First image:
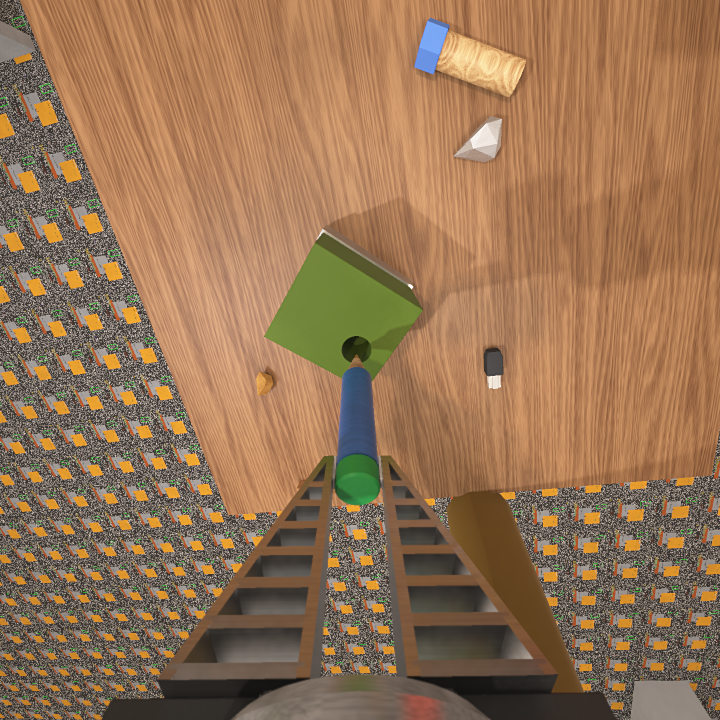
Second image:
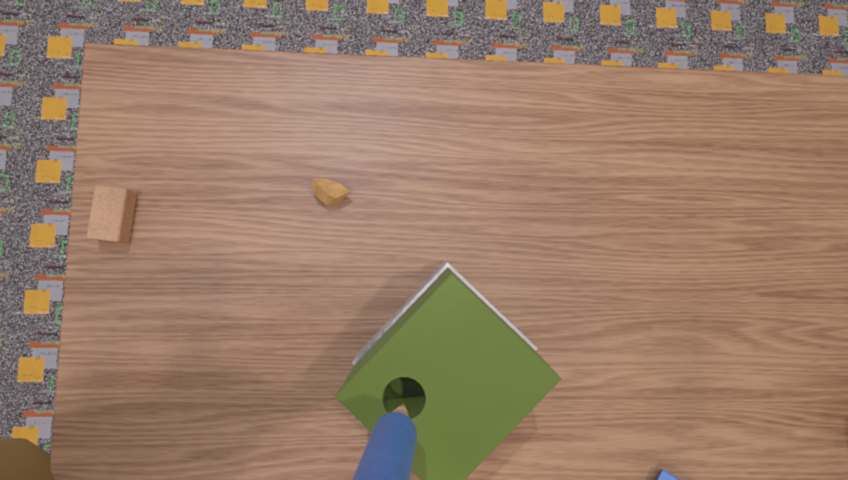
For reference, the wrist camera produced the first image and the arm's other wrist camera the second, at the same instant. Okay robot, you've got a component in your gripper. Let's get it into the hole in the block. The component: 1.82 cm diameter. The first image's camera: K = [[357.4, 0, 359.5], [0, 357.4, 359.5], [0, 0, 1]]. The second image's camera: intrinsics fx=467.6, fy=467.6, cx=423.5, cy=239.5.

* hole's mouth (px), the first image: (356, 350)
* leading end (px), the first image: (356, 355)
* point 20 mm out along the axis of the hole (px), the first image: (356, 361)
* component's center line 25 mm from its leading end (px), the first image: (356, 373)
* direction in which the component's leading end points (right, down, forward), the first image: [-0.01, -0.45, 0.89]
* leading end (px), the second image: (403, 405)
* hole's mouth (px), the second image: (404, 398)
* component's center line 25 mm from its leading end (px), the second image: (397, 426)
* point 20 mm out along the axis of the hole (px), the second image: (401, 413)
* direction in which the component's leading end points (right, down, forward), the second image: [0.05, 0.01, 1.00]
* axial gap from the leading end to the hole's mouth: 10.4 mm
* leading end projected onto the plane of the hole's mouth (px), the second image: (404, 398)
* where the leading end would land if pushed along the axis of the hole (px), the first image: (356, 349)

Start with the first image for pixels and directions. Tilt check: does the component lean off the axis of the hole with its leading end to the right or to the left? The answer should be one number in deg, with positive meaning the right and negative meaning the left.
0

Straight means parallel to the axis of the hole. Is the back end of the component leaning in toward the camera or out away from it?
away

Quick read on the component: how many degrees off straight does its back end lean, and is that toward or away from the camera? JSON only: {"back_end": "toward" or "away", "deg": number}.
{"back_end": "away", "deg": 2}
